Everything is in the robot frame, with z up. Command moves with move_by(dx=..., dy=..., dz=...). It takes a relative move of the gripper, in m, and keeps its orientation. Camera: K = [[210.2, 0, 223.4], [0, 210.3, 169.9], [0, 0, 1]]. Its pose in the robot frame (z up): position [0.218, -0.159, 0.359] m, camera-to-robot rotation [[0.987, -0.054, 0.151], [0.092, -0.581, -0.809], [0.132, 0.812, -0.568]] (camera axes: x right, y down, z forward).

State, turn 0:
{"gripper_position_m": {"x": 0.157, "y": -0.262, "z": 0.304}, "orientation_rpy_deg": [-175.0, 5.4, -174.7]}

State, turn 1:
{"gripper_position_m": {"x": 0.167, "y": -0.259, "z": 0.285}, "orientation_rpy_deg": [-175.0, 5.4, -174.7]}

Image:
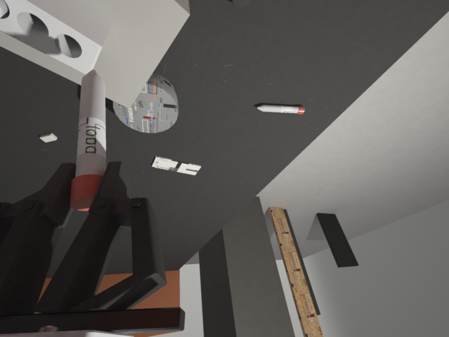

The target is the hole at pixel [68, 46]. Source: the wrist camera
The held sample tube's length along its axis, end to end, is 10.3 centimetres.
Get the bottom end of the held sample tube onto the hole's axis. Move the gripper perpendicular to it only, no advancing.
move_by(dx=-0.023, dy=0.003, dz=0.000)
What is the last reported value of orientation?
[-175.0, 5.4, -174.7]
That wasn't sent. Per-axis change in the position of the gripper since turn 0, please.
{"x": 0.010, "y": 0.003, "z": -0.019}
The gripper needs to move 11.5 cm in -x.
move_by(dx=-0.115, dy=0.000, dz=0.000)
